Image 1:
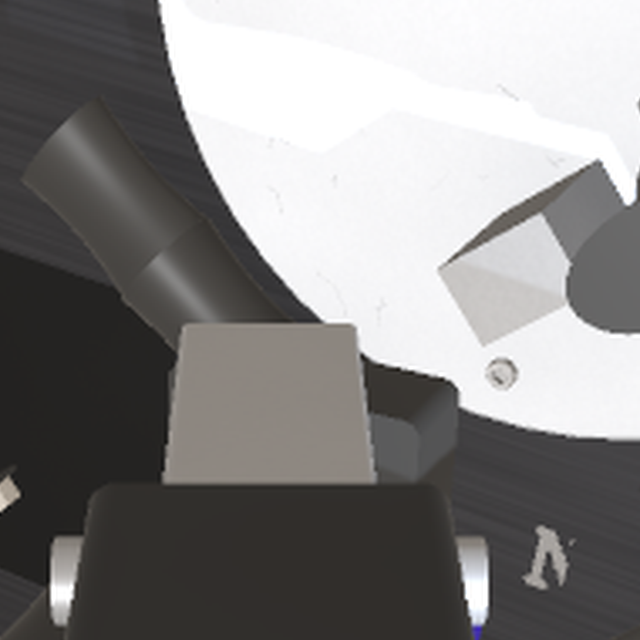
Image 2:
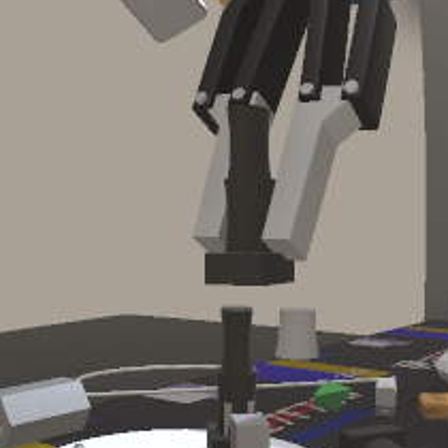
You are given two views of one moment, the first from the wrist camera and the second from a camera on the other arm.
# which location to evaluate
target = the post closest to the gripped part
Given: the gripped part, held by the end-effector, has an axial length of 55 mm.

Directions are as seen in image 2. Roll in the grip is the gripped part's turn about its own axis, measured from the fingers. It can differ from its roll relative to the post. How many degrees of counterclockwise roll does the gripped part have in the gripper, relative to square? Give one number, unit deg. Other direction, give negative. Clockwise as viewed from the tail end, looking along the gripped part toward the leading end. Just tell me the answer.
-0.1
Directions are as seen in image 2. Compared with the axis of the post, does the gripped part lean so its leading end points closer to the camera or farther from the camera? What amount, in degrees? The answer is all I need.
0.0°
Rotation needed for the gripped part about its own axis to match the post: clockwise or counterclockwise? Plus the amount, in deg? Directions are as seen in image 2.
Counterclockwise, 37.6°
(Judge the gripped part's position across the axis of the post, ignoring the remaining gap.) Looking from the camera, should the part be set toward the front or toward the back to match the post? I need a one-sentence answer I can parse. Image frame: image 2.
It should be set toward the back.
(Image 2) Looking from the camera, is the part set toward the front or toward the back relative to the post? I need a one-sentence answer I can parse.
It is set toward the front.
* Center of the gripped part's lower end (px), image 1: [333, 449]
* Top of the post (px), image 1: [510, 282]
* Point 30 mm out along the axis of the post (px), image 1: [407, 383]
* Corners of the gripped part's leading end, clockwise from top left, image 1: [219, 325], [462, 380], [446, 572], [220, 509]
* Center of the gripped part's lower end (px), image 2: [250, 283]
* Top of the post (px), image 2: [249, 419]
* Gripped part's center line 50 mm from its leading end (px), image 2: [248, 123]
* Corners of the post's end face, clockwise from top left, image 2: [230, 414], [261, 413], [269, 424], [236, 425]
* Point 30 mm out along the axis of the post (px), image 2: [250, 327]
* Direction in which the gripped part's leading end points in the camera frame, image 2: [0.02, 0.97, 0.23]
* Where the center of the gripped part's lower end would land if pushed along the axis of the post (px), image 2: [250, 420]
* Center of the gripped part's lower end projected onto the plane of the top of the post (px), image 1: [497, 288]
